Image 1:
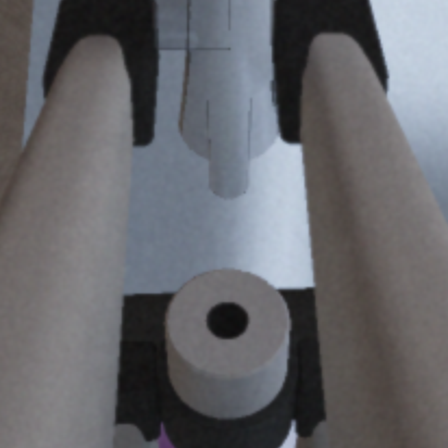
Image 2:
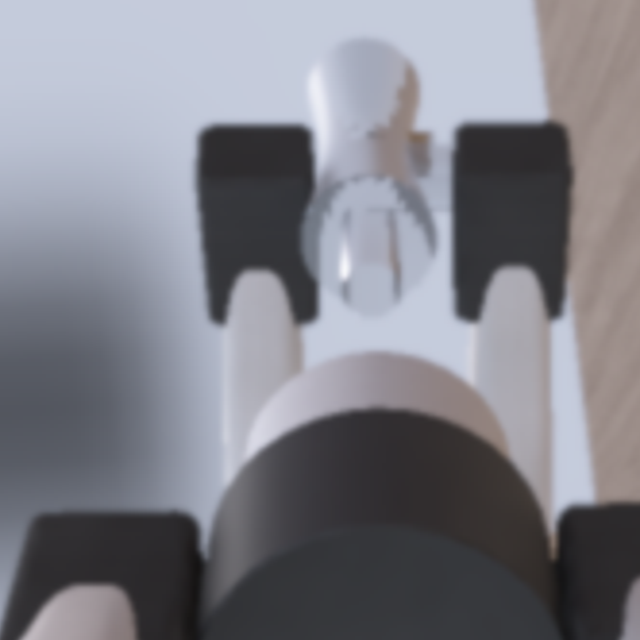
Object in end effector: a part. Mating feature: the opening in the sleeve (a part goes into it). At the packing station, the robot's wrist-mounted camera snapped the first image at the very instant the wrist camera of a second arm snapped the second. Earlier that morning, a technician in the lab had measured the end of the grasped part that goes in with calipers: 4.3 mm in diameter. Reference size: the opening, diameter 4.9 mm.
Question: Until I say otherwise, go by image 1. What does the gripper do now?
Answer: It's lined up and straight, so guide it straight in.
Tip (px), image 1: (228, 183)
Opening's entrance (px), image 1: (227, 320)
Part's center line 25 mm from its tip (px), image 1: (230, 15)
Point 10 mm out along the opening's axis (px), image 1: (227, 276)
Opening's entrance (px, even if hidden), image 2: (377, 472)
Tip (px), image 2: (371, 290)
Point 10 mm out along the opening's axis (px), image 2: (376, 400)
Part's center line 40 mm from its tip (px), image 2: (365, 118)
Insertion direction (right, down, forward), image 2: [0.04, 0.54, -0.84]
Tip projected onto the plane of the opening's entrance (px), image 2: (374, 472)
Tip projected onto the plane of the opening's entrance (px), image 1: (229, 320)
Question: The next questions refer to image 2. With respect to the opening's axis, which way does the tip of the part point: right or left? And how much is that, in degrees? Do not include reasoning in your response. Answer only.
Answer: 0°
